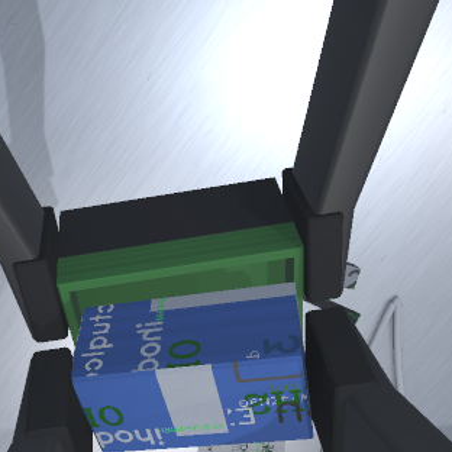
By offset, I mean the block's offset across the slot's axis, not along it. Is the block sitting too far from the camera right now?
No

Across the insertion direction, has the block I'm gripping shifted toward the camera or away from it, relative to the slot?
It has shifted toward the camera.

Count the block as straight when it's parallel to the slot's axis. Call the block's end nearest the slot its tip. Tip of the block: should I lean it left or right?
Left.

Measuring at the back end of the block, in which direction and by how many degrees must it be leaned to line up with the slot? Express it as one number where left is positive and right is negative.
-9.8°

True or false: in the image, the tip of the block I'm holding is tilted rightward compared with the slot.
True

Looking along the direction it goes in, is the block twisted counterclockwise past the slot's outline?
Yes.

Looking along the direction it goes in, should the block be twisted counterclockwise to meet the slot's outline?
No.

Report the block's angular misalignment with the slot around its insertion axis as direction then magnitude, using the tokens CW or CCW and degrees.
CCW 6.2

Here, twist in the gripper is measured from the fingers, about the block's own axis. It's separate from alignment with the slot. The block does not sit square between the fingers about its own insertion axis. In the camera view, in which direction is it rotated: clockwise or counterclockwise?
Counterclockwise

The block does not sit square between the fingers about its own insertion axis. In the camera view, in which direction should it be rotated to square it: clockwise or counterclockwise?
Clockwise

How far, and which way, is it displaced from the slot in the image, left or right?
1.8 mm right

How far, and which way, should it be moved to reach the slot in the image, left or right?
1.8 mm left

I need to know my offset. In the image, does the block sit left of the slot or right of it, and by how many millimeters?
Right of it, 1.8 mm
